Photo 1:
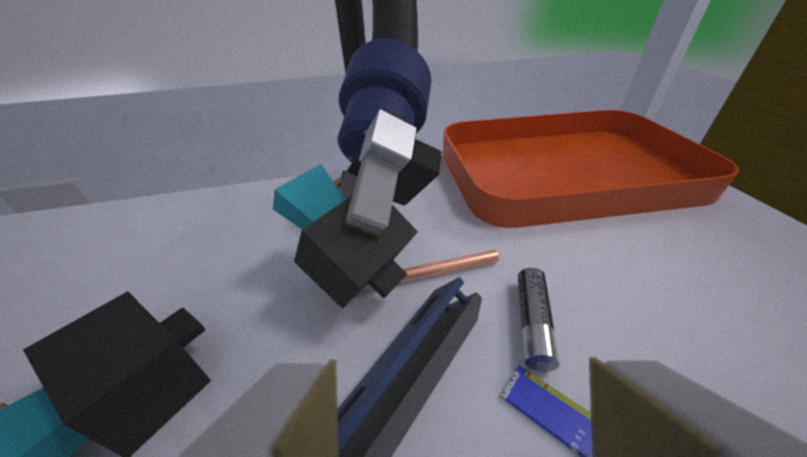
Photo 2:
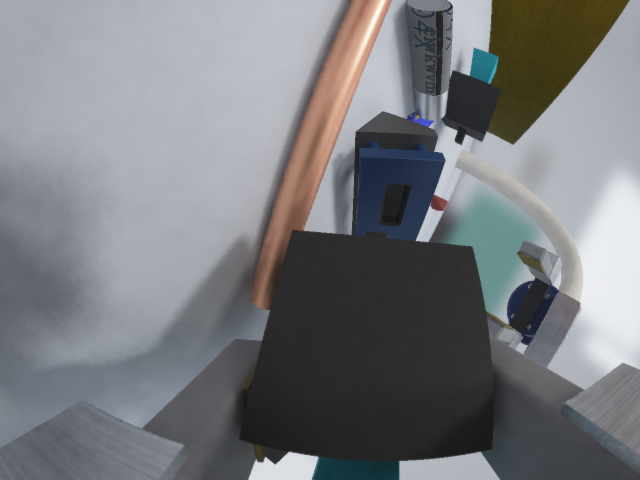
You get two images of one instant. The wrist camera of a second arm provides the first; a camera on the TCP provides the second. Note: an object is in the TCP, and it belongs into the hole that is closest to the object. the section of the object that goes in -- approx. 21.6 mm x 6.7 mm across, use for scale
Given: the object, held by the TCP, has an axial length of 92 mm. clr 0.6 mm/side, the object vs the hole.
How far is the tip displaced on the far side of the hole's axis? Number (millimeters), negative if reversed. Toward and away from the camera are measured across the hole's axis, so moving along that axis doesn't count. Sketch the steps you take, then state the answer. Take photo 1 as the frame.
Photo 1: tip at (395, 286), hole at (425, 309)
Photo 2: tip at (372, 250), hole at (393, 206)
Let g be the gap along the axis, d the offset away from photo 1's camera, and s the offset to the right in photo 1
s ≈ -3.7 mm
In photo 1 it looks 22.7 mm out along the axis: 0.98 g + 0.21 d = 22.7
In photo 2 it looks -9.3 mm across the axis (right is positive): -0.7 d + 0.71 s = -9.3
Solving: g = 21.1 mm, d = 9.5 mm
Answer: +9.5
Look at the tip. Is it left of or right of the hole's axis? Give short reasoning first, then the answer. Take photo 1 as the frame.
Tip at (395, 286), hole at (425, 309)
Gap along the axis ≈ 21.2 mm
Pushed straight in, it lands at (418, 311)
Its miss has a component of 6.1 px left
Scale that way ≈ 1.65 px/mm
Offset = 6.1 / 1.65 = 3.7 mm
Answer: Left
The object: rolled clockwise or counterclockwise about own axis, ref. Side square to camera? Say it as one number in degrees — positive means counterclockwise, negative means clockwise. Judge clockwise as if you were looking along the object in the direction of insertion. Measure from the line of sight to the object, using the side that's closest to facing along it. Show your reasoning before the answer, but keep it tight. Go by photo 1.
Across its tip, its midline runs from (385, 297) to (405, 276)
Square to the camera, that would run from (384, 298) to (407, 274)
So it's rolled about 28° counterclockwise
Answer: +28
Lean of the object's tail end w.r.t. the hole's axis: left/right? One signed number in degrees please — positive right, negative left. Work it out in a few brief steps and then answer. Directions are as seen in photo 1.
Tip at (395, 286)
50 mm back along its center line: (340, 230)
If it were straight, that would be at (342, 228)
The difference has a component of 2.9 px left
At about 1.59 px/mm, that's 2.9 / 1.59 = 1.8 mm
Its tail end leans asin(1.8 / 50) = 2° that way, so its tip points right
Answer: -2
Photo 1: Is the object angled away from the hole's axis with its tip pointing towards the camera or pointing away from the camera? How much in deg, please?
4° towards
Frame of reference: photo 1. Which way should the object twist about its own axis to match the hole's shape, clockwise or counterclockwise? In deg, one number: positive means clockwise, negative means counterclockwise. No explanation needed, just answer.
-1
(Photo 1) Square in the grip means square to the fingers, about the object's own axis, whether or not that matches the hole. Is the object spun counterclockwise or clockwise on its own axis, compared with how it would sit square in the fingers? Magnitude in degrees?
0°
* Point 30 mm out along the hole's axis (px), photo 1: (391, 272)
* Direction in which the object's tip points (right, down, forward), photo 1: [0.71, 0.70, -0.09]
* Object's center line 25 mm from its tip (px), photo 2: (369, 321)
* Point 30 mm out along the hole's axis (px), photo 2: (403, 275)
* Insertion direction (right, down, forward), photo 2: [0.06, -0.83, 0.56]
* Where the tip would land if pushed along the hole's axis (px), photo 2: (369, 203)
